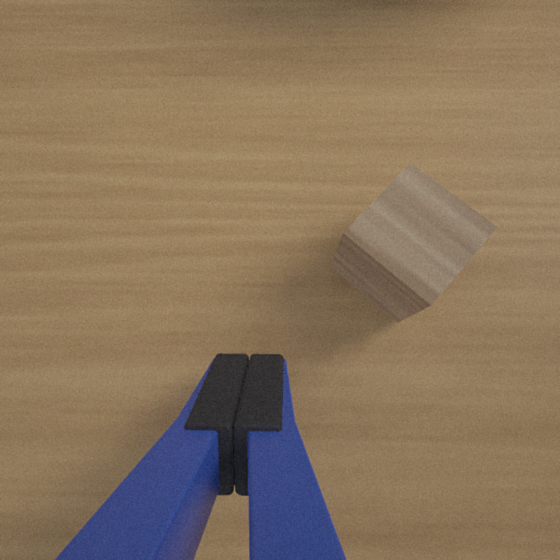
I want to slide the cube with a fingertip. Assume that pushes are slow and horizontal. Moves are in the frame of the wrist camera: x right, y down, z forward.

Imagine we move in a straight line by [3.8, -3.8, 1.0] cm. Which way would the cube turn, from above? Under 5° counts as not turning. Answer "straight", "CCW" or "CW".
CW
